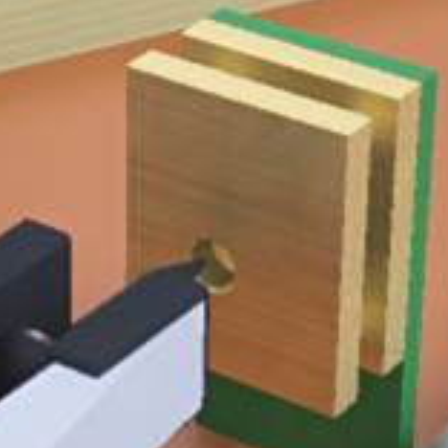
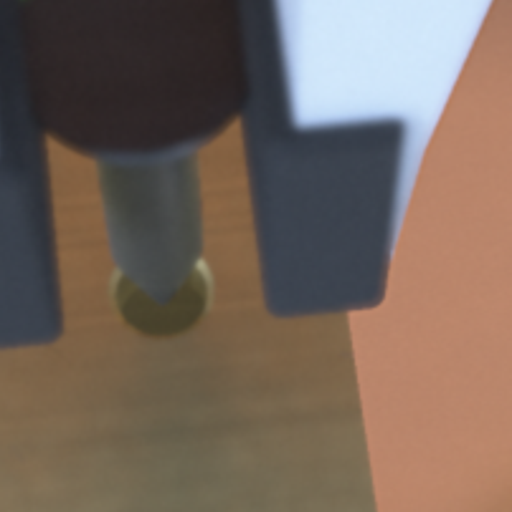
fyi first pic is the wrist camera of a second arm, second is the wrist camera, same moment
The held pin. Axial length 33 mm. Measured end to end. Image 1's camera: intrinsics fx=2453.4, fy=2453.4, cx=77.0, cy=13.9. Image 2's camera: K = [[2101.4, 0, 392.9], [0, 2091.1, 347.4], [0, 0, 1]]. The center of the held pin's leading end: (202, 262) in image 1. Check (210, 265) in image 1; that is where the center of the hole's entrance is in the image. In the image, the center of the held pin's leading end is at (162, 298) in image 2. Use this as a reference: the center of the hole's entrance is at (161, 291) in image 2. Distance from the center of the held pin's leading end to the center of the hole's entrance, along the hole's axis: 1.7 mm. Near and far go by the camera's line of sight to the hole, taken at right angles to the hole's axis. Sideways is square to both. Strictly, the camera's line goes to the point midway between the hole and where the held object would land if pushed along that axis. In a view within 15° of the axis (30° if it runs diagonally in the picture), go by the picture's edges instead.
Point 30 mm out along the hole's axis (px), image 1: (58, 377)
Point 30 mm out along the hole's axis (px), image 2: (136, 70)
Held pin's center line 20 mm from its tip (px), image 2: (147, 161)
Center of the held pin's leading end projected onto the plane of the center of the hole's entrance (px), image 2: (164, 308)
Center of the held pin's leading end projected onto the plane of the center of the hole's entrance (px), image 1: (210, 256)
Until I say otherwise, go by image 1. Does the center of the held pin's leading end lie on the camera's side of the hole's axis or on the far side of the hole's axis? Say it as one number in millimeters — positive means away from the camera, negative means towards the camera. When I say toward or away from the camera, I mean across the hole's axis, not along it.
-0.9
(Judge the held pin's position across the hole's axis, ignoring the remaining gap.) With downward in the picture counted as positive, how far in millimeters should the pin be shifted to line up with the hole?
+0.9 mm
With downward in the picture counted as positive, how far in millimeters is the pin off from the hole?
-0.9 mm
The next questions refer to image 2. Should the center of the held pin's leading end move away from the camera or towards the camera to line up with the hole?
Away
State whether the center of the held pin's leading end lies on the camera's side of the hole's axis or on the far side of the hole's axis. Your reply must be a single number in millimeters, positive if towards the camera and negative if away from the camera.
1.3
